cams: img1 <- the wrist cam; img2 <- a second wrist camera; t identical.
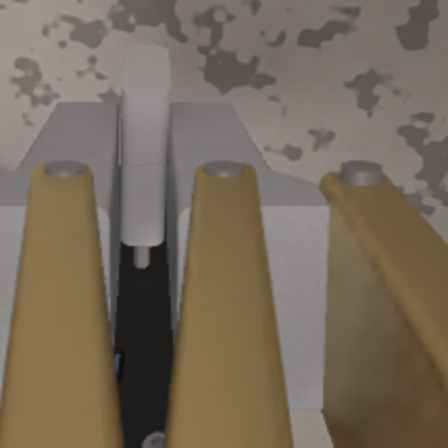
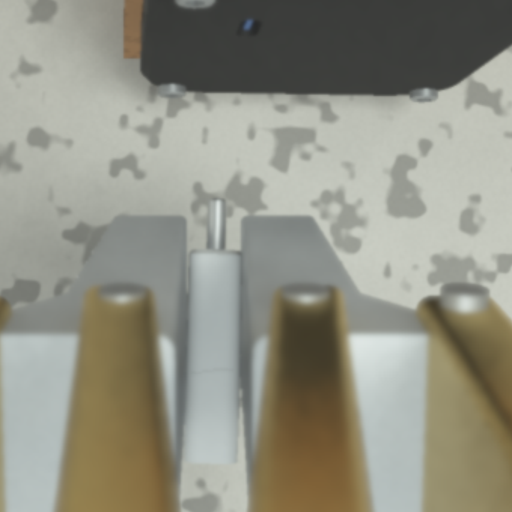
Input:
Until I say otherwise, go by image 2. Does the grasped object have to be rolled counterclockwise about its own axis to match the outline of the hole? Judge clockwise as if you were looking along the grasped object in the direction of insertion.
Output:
no

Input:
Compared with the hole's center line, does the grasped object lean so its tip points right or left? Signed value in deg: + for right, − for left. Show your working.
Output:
Tip at (217, 201)
30 mm back along its center line: (211, 428)
If it were straight, that would be at (217, 428)
The difference has a component of 5.8 px left
At about 7.62 px/mm, that's 5.8 / 7.62 = 0.8 mm
Its back end leans asin(0.8 / 30) = 2° that way, so its tip points right
So: 2
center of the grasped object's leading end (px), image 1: (140, 252)
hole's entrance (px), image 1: (115, 364)
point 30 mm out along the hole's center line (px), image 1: (112, 224)
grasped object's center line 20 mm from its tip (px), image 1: (144, 148)
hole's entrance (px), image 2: (249, 28)
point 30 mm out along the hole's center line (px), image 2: (250, 246)
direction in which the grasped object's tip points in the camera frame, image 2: [0.03, -0.99, 0.15]
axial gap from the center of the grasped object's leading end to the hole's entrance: 23.9 mm
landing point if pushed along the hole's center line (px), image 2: (217, 30)
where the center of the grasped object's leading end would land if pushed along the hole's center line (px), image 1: (141, 361)
